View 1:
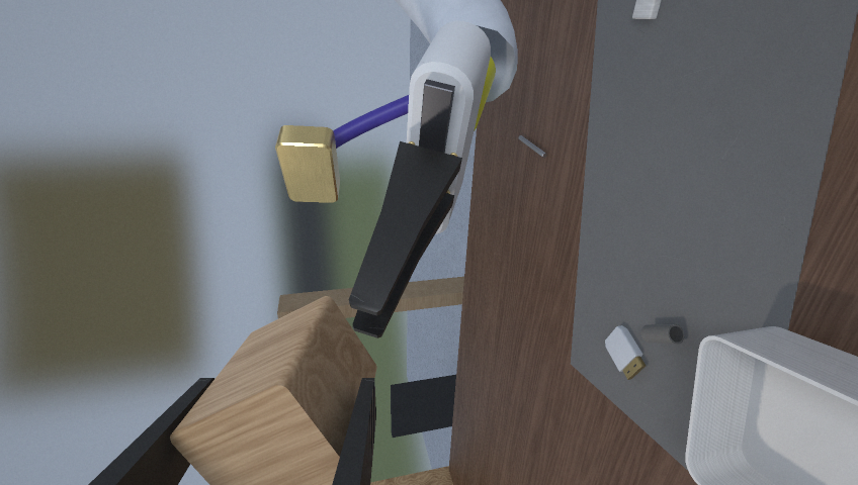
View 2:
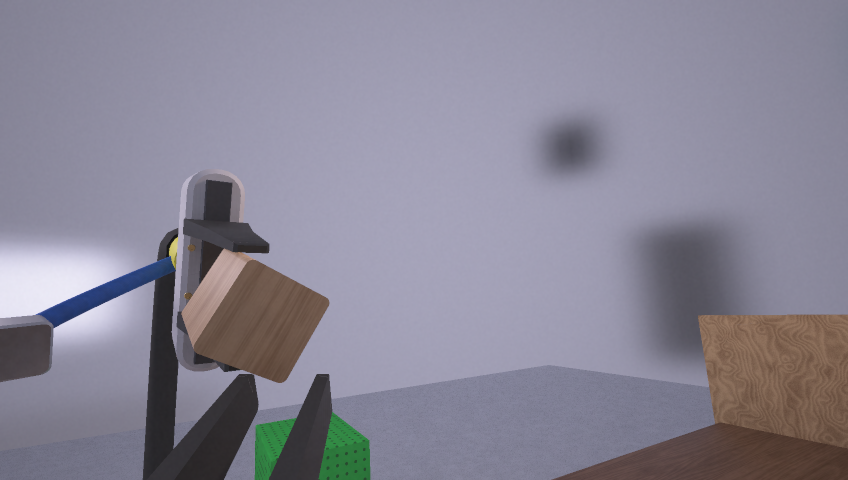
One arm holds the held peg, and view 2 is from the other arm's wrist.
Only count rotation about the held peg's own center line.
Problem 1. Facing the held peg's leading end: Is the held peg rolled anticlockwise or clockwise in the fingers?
Clockwise
